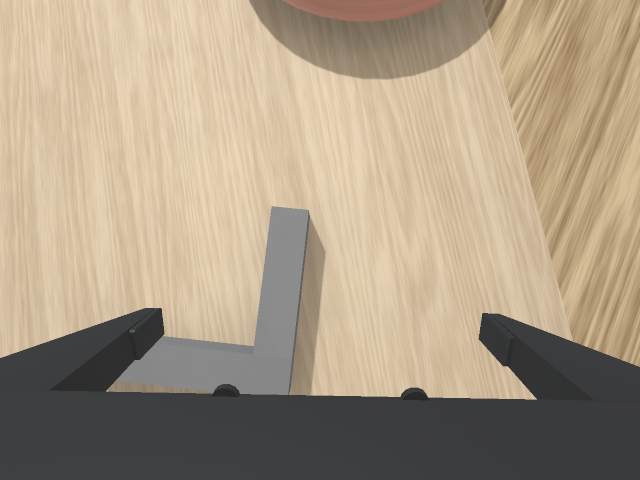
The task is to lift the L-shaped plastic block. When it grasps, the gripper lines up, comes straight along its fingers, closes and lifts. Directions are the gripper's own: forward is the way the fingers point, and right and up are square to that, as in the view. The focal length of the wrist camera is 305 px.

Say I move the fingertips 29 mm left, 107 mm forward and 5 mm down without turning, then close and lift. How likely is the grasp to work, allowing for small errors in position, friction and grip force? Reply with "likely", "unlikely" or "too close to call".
likely
